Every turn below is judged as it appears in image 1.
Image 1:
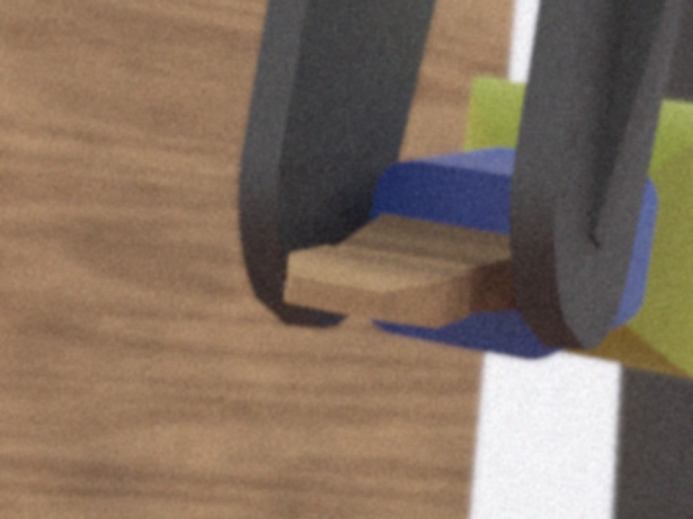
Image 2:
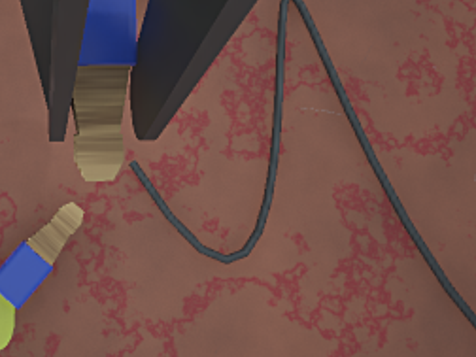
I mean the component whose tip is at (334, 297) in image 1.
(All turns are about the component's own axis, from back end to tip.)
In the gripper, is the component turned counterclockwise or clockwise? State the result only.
clockwise
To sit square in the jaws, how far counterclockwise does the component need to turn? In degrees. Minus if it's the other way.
6
